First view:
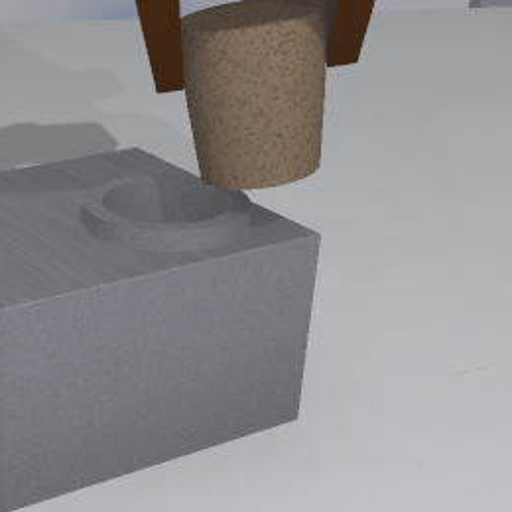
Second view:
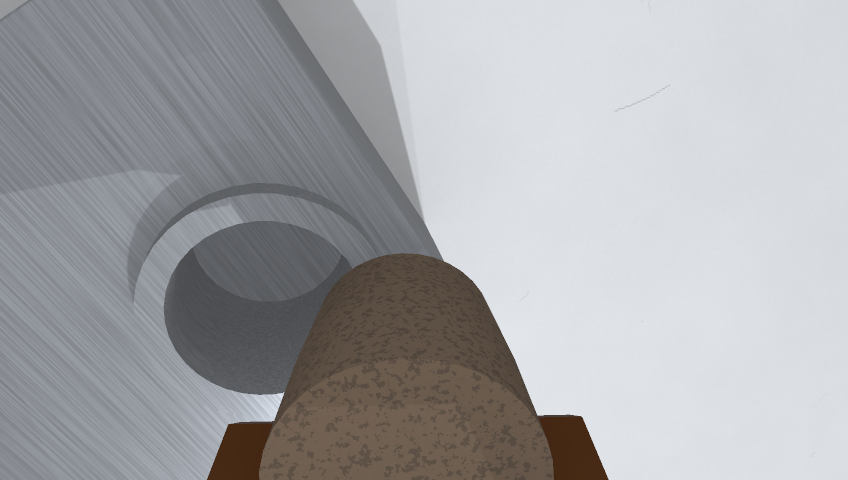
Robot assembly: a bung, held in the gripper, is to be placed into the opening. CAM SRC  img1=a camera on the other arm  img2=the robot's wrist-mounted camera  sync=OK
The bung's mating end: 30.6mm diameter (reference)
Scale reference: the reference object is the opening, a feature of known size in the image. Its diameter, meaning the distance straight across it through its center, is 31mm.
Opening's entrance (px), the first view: (166, 200)
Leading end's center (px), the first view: (259, 169)
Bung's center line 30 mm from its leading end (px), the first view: (251, 34)
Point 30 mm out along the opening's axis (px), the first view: (172, 69)
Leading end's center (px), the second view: (404, 334)
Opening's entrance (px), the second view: (266, 312)
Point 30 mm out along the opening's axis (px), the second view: (260, 427)
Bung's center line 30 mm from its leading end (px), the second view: (406, 460)
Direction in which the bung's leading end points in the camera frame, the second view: [-0.03, -0.36, 0.93]
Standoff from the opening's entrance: 8.0 mm
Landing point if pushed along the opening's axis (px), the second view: (397, 310)
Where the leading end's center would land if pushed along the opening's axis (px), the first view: (256, 203)
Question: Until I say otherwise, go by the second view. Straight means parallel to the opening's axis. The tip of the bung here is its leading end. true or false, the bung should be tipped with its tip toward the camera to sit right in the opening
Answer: true
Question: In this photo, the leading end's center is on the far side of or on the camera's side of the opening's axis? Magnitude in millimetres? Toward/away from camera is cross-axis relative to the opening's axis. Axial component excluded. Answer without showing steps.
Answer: Far side, 3.3 mm
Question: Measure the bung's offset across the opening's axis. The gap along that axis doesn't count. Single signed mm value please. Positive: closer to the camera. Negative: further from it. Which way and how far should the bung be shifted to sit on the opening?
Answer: 3.3
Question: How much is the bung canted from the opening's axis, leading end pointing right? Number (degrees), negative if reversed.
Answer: 8
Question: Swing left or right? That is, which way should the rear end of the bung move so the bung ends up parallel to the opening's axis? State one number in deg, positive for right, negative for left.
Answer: 8
